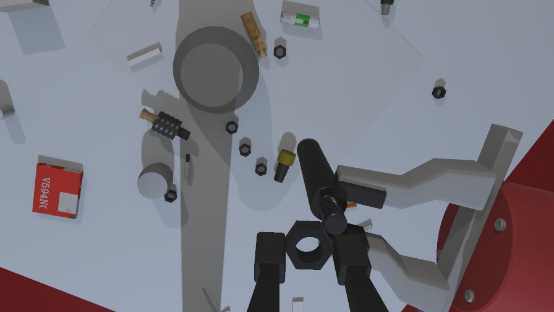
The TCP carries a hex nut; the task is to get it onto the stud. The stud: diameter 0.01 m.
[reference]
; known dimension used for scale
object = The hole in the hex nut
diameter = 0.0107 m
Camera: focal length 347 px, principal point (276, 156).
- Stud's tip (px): (336, 224)
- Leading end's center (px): (307, 239)
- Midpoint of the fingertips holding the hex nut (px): (308, 243)
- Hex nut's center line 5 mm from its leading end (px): (308, 245)
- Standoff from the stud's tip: 9.2 mm
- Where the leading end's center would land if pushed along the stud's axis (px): (305, 228)
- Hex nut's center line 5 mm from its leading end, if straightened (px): (308, 245)

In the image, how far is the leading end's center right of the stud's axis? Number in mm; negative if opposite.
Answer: -12.8

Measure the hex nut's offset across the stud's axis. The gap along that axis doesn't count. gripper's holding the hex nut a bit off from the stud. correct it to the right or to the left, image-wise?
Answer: to the right

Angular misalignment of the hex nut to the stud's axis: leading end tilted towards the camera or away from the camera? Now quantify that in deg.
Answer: Away, 0.8°

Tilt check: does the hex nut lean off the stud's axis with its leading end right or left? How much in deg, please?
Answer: Left, 1.4°

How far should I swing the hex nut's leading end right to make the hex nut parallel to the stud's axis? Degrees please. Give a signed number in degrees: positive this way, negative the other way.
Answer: 1.4
